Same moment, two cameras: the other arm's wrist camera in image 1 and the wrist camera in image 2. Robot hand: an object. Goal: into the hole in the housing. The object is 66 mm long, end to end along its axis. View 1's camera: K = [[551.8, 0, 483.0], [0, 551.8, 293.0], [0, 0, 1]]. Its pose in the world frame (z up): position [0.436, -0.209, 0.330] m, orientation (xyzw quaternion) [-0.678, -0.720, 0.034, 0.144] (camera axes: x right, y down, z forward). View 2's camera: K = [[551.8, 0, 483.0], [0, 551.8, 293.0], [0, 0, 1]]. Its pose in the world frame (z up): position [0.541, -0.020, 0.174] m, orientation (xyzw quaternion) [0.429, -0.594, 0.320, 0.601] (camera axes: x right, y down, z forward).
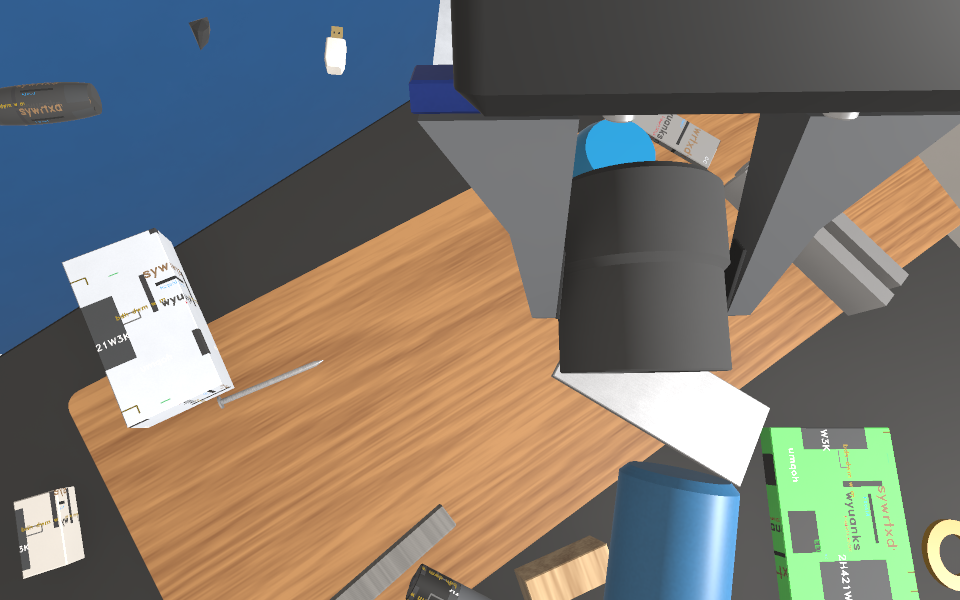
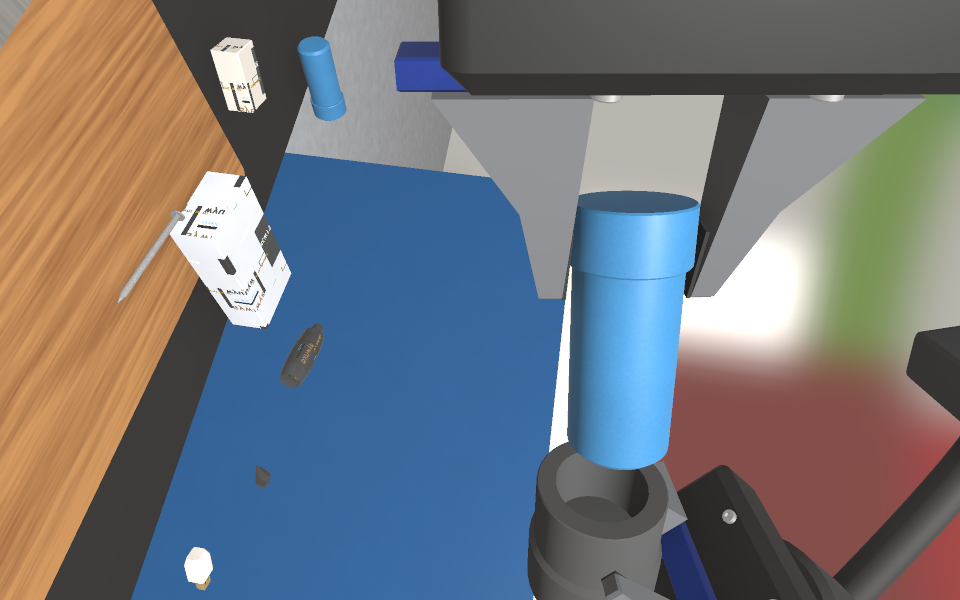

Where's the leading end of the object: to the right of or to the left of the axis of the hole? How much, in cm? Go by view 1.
right, 0.66 cm
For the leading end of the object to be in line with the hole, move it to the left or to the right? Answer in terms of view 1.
left
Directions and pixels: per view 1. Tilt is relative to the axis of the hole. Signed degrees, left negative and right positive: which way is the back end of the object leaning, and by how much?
-10°
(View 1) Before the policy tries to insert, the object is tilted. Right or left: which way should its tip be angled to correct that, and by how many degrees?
Left, 10 degrees
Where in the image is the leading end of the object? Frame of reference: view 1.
x=678, y=472
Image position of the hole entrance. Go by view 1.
x=642, y=372
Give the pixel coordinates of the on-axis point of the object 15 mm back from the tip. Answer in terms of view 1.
x=671, y=539
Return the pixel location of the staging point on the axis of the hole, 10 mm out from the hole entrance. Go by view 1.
x=645, y=414
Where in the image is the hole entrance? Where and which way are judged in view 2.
x=601, y=483
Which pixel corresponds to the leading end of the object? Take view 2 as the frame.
x=616, y=443
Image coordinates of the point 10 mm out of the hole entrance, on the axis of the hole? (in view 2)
x=604, y=459
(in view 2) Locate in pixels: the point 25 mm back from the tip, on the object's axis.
x=621, y=360
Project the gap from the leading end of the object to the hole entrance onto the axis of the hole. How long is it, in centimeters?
2.31 cm
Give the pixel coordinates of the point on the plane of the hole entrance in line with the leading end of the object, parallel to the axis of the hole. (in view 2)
x=607, y=502
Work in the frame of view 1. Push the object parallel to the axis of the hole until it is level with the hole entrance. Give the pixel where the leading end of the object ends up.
x=671, y=371
